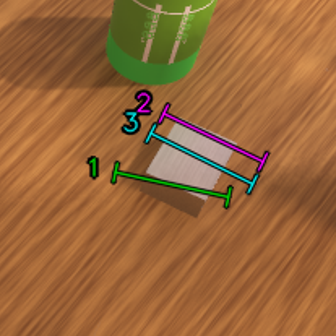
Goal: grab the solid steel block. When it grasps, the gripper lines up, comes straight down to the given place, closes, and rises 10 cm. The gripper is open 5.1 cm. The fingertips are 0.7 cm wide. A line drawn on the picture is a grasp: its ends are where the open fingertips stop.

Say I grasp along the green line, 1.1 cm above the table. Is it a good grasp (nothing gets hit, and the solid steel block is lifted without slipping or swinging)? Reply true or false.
true
